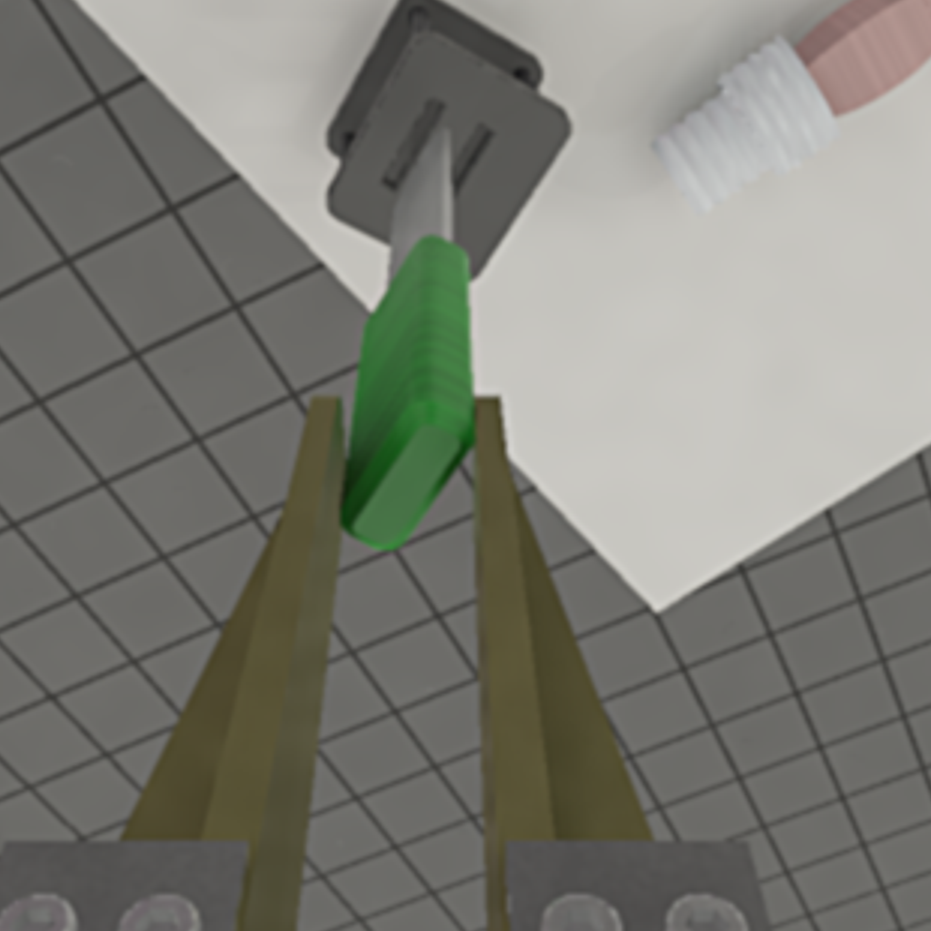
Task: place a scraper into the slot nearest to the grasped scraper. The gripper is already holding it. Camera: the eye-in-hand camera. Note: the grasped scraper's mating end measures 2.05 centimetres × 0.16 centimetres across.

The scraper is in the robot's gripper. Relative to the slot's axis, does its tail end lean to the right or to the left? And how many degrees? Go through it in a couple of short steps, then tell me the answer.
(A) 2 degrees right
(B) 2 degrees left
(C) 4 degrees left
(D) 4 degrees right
Tip at (422, 158)
50 mm back along its center line: (417, 246)
If it were straight, that would be at (440, 256)
The difference has a component of 20.7 px to the left
At about 5.61 px/mm, that's 20.7 / 5.61 = 3.7 mm
Its tail end leans asin(3.7 / 50) = 4° that way, so its tip points to the right
Answer: C

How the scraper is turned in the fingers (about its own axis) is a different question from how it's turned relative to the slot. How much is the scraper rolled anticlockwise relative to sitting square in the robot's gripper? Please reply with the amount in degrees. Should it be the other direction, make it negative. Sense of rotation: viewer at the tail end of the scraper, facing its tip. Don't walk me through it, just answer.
-31

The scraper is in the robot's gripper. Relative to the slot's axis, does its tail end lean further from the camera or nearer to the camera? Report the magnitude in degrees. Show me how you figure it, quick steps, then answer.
If it were straight, the scraper would be seen about 20° from end-on
It's seen about 18° from end-on
Its tail end leans 20 - 18 = 2° nearer to the camera, so its tip points further from the camera
Answer: 2 degrees nearer

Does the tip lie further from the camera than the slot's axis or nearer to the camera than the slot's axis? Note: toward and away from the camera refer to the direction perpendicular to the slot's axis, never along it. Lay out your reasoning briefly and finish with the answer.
Tip at (422, 158), slot at (412, 145)
Gap along the axis ≈ 13.7 mm
Pushed straight in, it lands at (418, 137)
Its miss has a component of 6.8 px nearer to the camera
Scale that way ≈ 4.36 px/mm
Offset = 6.8 / 4.36 = 1.6 mm
Answer: Nearer
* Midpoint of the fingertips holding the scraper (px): (408, 433)
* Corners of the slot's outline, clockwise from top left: (431, 98), (444, 106), (394, 190), (382, 183)
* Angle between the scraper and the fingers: 0 degrees
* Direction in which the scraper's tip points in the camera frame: [0.00, -0.51, 0.86]
